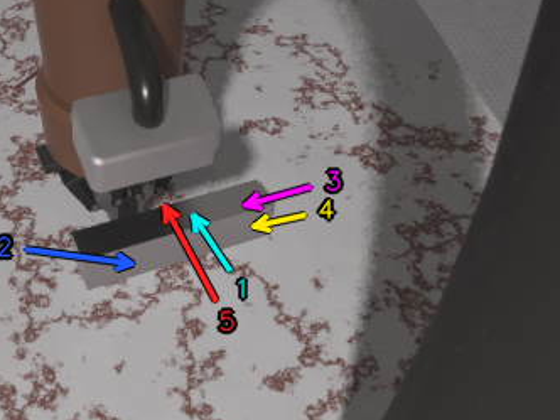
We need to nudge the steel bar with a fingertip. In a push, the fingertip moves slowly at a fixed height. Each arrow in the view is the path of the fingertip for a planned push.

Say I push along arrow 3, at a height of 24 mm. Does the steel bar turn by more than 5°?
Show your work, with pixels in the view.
The push goes from (309, 187) to (245, 205).
In the view, it goes mostly left.
The center of mass is at (173, 234). Projected to the push's height, it's at (173, 224).
The push's line passes through the center of mass.
Pushing left, through the center of mass, slides it with almost no turn.
Answer: No.
